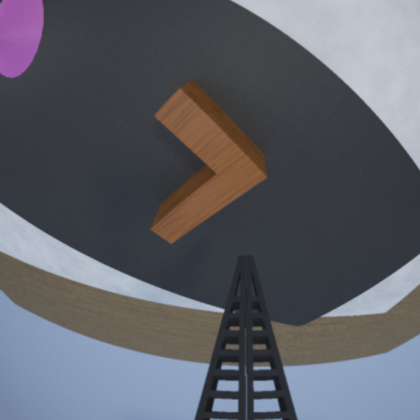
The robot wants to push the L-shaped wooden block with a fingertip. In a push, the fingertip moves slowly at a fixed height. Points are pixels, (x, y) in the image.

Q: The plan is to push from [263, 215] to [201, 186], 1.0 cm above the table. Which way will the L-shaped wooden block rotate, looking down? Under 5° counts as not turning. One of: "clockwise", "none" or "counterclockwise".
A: clockwise
